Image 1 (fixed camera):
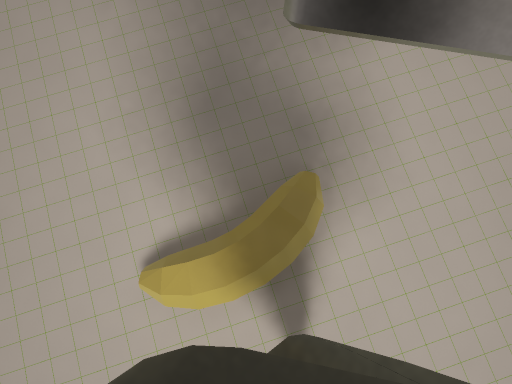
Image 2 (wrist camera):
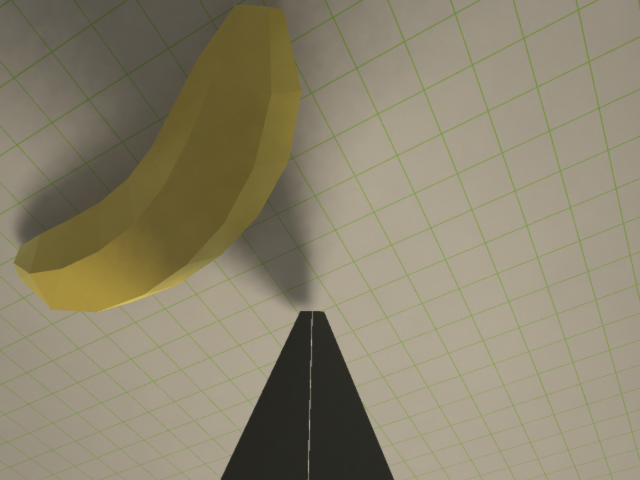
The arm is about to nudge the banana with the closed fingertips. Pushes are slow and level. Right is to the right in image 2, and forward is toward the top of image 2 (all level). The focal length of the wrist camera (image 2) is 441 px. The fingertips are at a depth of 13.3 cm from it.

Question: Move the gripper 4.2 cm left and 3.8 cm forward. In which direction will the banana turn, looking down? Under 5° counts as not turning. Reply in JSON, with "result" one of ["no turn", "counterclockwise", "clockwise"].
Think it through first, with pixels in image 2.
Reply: The push goes from [311, 330] to [148, 218].
In image 2, it goes mostly left.
The center of mass is at [164, 206].
The push's line passes below the center of mass.
Pushing left, below the center of mass, turns it clockwise.
Answer: {"result": "clockwise"}
